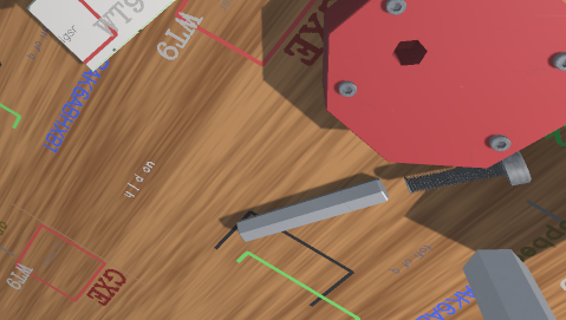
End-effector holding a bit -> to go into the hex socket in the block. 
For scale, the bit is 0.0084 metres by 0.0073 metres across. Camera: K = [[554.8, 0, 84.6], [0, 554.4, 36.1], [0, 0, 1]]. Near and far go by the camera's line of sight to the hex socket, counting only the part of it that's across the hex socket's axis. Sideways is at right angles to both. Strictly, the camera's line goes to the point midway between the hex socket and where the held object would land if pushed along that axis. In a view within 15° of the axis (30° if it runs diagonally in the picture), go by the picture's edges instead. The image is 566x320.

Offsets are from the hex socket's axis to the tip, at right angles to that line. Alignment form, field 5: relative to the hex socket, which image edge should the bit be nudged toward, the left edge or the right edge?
Right edge

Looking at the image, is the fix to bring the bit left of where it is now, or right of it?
The fix is to bring it right.

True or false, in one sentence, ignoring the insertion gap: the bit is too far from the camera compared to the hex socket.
False, it is not too far from the camera.
